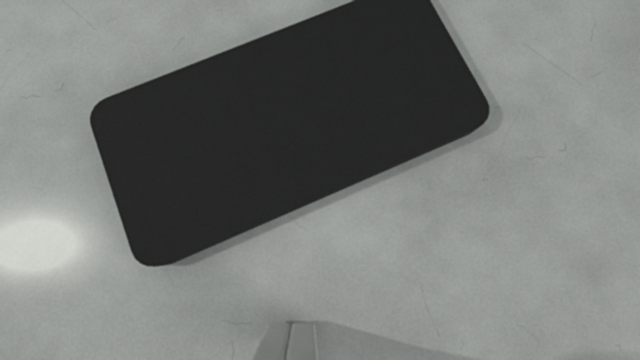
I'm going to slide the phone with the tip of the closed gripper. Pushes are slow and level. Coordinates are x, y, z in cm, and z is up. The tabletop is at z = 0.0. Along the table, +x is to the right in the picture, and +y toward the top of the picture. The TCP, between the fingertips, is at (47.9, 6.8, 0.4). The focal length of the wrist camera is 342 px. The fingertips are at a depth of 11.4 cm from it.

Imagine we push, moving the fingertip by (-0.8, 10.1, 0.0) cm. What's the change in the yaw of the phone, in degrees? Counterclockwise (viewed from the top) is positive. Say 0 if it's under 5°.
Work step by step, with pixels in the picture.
The push goes from (291, 338) to (273, 61).
In the picture, it goes mostly up.
The center of mass is at (290, 116).
The push's line passes left of the center of mass.
Pushing up, left of the center of mass, turns it clockwise.
Answer: -29
